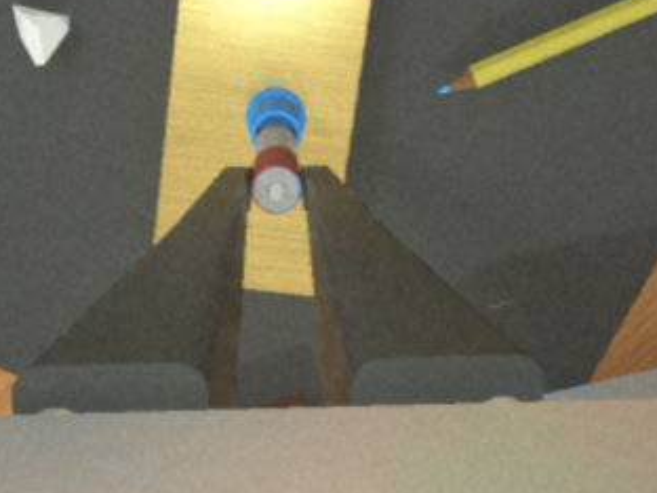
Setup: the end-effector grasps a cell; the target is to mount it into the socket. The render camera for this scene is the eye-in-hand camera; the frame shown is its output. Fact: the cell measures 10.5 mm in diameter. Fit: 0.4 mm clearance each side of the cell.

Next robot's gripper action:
Swing the cell's tail end 2° down in the image, pivoting on its leading end. Then push it straight in.
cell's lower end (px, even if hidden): (275, 145)
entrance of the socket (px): (276, 134)
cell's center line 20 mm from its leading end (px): (276, 162)
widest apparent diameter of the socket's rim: 41 px
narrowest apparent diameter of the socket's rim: 40 px
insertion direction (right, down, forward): [-0.03, -0.20, 0.98]
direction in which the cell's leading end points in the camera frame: [-0.03, -0.16, 0.99]
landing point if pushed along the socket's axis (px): (275, 135)
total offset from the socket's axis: 0 mm
